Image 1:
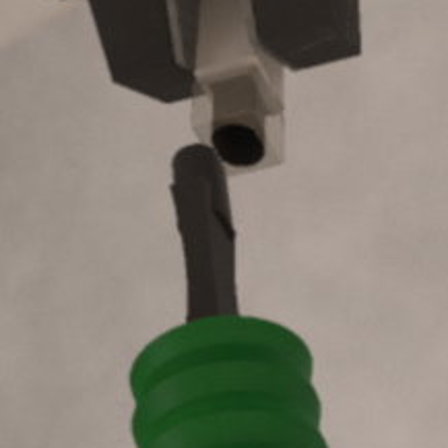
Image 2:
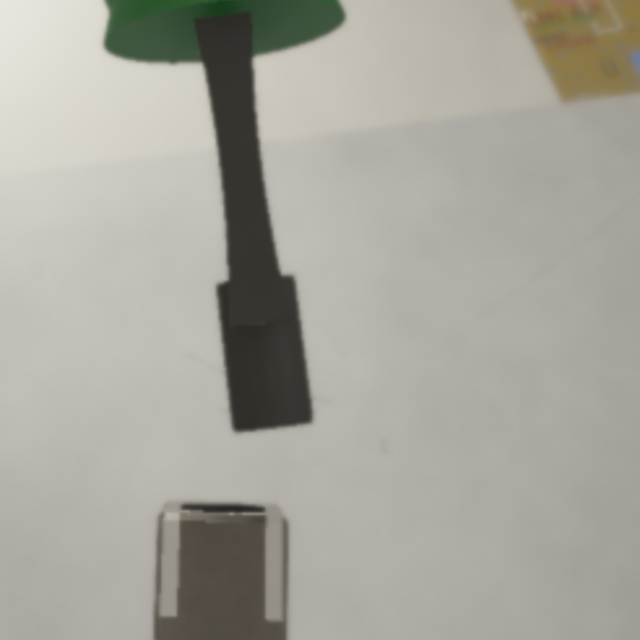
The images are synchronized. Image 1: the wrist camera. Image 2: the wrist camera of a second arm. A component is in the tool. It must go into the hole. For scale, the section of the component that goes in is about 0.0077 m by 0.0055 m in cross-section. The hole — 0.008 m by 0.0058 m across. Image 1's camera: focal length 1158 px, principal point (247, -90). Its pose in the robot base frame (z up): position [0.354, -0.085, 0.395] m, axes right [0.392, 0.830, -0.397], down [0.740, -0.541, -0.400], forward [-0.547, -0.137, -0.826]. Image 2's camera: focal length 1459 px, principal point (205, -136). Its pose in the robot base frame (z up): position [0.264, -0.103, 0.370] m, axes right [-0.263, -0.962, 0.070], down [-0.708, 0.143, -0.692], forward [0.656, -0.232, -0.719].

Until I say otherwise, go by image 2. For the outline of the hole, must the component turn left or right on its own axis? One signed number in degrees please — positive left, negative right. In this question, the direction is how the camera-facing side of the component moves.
-1.9
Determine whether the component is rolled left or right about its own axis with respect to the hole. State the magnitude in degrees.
Left, 1.9°
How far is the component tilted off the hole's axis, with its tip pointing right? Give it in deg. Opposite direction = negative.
8.2
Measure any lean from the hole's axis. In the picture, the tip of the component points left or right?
right
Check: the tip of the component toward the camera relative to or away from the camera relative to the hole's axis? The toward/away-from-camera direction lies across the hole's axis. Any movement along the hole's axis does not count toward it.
Toward
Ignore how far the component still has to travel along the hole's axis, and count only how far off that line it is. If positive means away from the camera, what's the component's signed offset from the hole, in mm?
-4.0 mm
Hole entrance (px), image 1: (238, 145)
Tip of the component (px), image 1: (198, 165)
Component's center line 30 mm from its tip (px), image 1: (225, 403)
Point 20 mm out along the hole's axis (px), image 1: (233, 289)
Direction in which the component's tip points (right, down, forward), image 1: [-0.12, -0.58, 0.81]
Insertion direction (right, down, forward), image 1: [0.02, -0.61, 0.79]
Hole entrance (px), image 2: (223, 507)
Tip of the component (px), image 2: (273, 427)
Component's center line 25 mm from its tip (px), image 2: (228, 60)
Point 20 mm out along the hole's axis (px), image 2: (229, 207)
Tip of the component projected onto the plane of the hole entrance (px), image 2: (272, 514)
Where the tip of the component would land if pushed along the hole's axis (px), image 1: (200, 130)
